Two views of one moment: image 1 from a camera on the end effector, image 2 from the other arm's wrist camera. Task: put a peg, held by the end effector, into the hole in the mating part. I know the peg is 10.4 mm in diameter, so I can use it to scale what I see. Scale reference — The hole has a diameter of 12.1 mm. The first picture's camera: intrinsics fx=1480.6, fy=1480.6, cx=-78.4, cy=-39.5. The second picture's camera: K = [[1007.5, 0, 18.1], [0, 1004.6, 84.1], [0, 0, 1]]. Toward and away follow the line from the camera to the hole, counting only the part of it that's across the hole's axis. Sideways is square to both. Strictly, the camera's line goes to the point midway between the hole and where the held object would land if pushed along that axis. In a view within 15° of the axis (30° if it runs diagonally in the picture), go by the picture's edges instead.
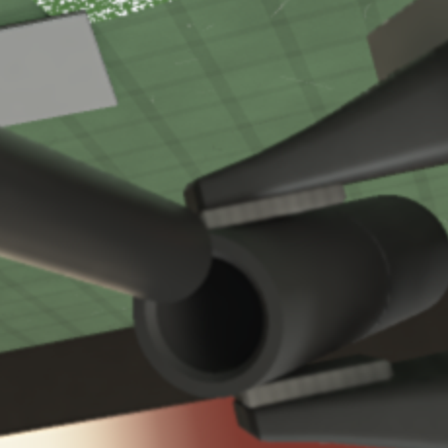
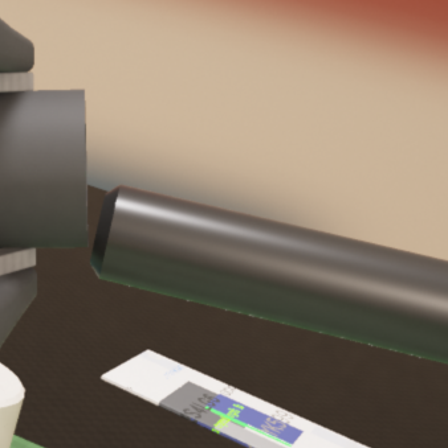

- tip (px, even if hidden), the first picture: (170, 254)
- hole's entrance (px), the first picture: (205, 315)
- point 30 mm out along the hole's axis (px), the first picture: (66, 360)
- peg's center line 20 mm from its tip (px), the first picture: (81, 221)
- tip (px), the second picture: (97, 228)
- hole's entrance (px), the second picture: (86, 167)
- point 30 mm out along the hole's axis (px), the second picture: (373, 163)
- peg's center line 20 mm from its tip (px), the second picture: (281, 272)
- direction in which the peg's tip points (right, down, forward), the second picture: [-0.97, -0.22, 0.12]
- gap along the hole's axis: 1.1 mm
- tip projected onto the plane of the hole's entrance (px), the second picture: (87, 228)
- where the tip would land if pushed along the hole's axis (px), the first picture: (174, 253)
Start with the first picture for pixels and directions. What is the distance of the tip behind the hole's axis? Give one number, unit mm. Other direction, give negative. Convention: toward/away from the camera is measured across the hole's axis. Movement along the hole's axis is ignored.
1.3
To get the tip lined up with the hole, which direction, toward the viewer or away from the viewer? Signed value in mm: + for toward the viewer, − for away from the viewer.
1.3
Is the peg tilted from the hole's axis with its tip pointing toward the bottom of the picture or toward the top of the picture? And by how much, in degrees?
down, 13 degrees
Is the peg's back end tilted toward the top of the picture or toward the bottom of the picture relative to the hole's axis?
up
